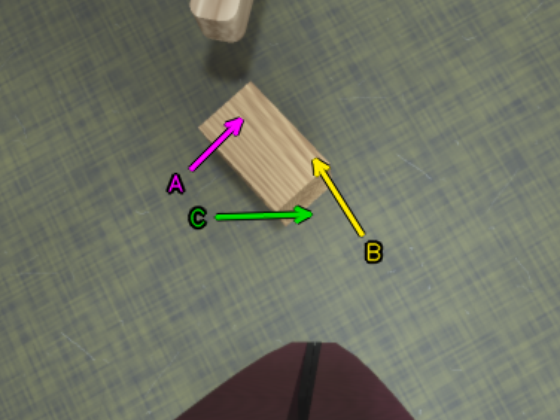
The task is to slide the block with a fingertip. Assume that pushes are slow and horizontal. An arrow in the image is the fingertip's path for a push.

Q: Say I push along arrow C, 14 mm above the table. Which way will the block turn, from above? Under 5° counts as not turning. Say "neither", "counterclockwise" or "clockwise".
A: counterclockwise

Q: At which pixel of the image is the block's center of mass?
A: (269, 157)

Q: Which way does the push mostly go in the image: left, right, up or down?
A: right

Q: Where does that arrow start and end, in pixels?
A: From (217, 217) to (308, 214)
